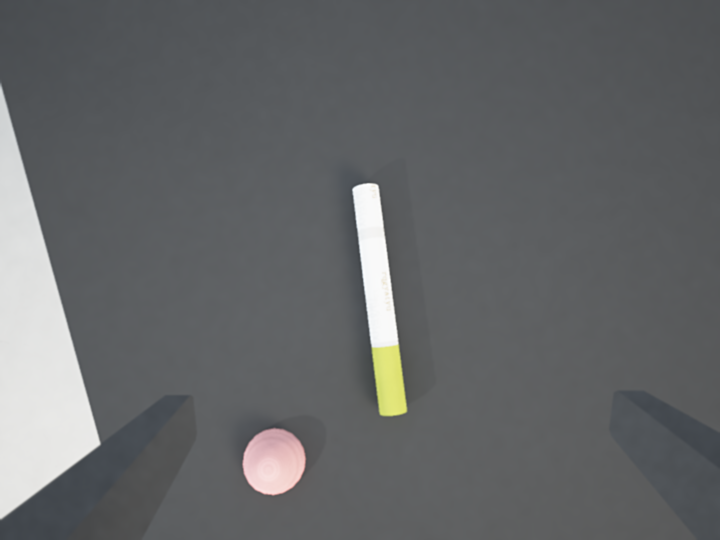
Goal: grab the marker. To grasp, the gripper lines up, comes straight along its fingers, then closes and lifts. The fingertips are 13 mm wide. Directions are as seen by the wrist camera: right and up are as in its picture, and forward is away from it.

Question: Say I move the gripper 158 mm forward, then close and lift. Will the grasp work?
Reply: Yes.

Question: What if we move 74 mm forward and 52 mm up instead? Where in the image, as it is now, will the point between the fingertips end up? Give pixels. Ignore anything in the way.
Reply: [386, 236]

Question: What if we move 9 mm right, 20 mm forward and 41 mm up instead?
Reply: [425, 260]
